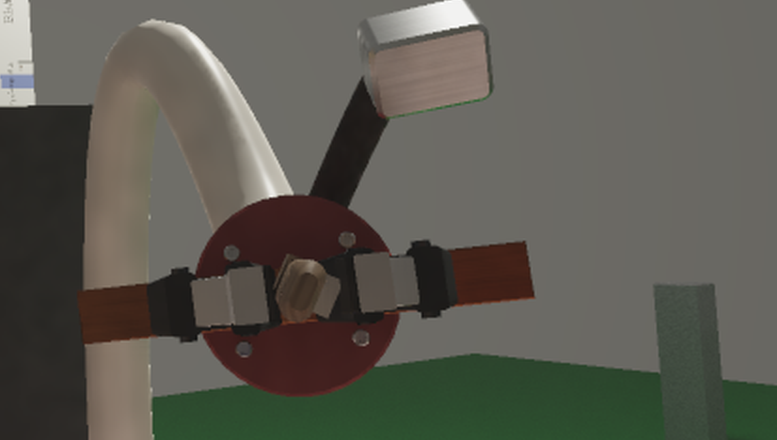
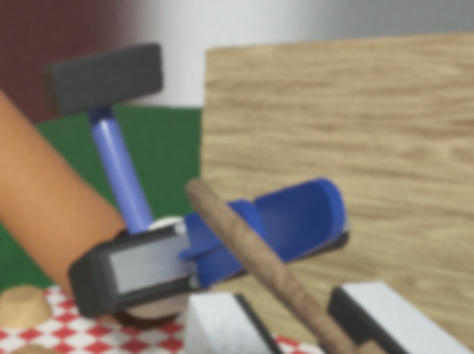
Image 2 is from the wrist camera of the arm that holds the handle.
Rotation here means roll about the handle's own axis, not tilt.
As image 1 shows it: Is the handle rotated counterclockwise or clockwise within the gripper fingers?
Clockwise
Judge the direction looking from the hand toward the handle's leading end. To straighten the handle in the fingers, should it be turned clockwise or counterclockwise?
Clockwise
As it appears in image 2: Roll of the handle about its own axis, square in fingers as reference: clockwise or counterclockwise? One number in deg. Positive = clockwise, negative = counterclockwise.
-30
